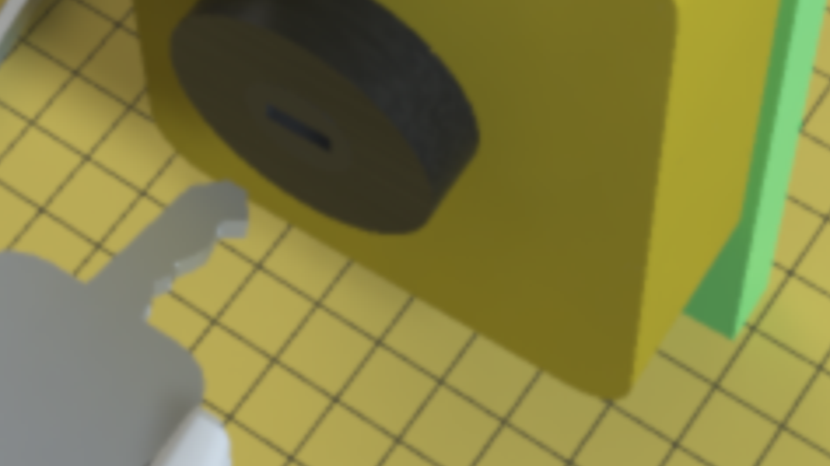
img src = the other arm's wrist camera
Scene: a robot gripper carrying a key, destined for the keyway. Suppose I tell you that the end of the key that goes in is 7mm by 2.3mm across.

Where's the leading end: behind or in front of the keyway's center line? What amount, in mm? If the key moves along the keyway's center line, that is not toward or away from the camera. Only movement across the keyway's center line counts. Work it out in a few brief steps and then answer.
Leading end at [235, 194], keyway at [298, 127]
Gap along the axis ≈ 12.0 mm
Pushed straight in, it lands at [305, 103]
Its miss has a component of 23.5 px toward the viewer
Scale that way ≈ 4.12 px/mm
Offset = 23.5 / 4.12 = 5.7 mm
=> In front, 5.7 mm

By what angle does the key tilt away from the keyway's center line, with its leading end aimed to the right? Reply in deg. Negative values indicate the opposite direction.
7

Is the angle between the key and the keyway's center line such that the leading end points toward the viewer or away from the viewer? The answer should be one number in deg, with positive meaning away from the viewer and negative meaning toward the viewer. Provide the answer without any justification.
17
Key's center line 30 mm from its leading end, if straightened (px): [46, 440]
